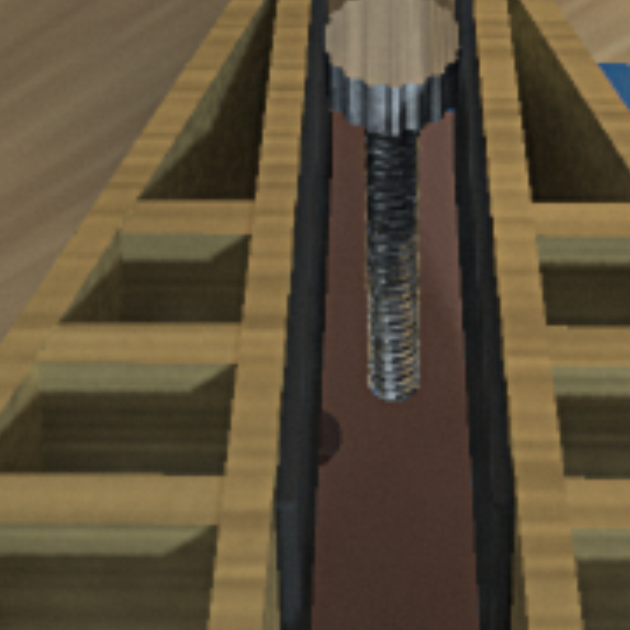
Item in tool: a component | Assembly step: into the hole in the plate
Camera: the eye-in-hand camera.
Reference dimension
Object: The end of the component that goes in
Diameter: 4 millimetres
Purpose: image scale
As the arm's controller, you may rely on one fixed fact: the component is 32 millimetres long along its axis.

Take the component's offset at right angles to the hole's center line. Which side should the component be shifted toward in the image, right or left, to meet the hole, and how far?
Left, 6.8 mm
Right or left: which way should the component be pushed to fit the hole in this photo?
It should be pushed to the left.
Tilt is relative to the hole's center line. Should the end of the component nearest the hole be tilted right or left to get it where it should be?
right
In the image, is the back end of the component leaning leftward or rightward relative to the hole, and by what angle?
Rightward, 2.4°
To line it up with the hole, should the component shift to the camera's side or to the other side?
the other side
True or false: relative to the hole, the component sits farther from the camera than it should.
False
